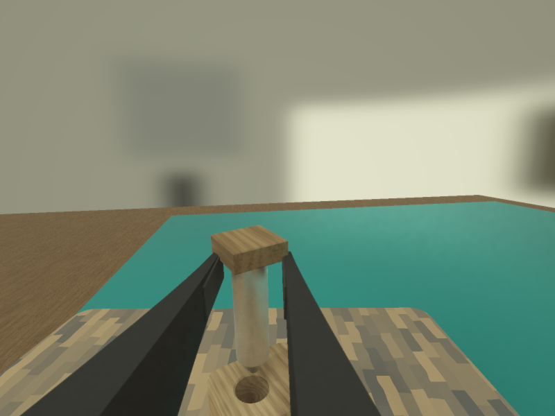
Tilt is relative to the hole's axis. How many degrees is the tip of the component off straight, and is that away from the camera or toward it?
4°, away from the camera
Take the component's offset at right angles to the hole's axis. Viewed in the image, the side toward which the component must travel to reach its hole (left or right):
Left
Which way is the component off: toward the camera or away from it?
Away from the camera, 5.2 mm.
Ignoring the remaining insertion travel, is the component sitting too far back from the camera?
Yes.
